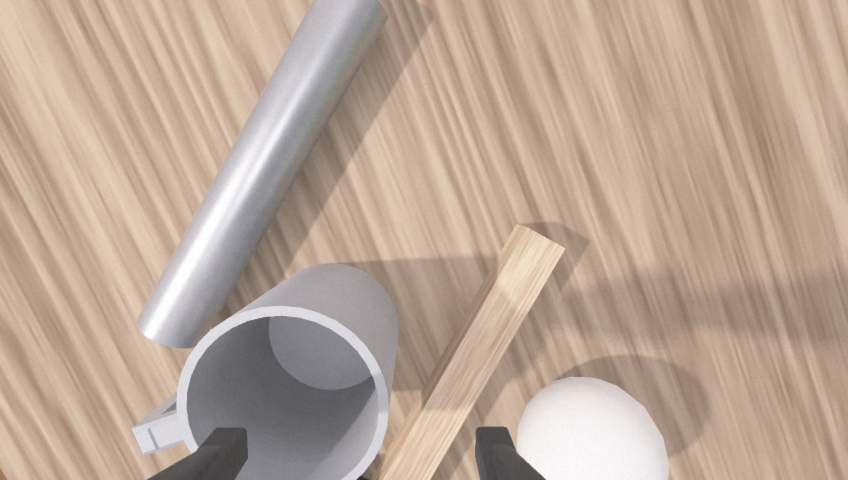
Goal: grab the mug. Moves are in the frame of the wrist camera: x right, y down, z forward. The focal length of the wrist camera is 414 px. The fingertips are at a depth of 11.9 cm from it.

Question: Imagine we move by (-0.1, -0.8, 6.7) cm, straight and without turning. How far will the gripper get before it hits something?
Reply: All the way

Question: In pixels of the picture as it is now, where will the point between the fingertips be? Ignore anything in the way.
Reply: (381, 353)

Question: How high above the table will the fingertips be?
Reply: 4.5 cm

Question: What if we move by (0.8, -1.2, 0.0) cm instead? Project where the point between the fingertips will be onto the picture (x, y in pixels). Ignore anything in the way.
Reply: (389, 402)

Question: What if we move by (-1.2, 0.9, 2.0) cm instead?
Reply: (334, 439)

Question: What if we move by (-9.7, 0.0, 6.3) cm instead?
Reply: (163, 372)

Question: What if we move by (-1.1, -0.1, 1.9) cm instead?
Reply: (338, 411)

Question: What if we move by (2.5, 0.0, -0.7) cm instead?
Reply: (449, 455)

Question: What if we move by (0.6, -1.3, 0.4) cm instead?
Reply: (385, 394)

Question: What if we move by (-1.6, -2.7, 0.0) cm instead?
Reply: (305, 348)
